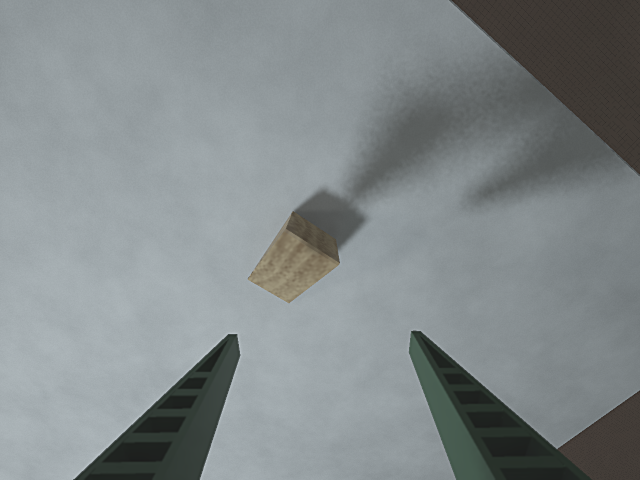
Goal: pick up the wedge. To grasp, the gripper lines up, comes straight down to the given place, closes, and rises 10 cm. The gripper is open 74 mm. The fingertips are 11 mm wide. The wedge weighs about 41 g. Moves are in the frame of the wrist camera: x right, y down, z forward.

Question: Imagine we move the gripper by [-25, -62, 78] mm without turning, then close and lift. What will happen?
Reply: A finger catches its edge, and pushes it aside.

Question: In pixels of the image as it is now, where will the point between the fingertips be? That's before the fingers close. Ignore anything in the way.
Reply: [287, 216]

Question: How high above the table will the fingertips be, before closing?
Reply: 11 mm

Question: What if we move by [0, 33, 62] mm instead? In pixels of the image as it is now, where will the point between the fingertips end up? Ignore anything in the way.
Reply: [322, 356]

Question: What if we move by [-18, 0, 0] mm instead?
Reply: [282, 343]
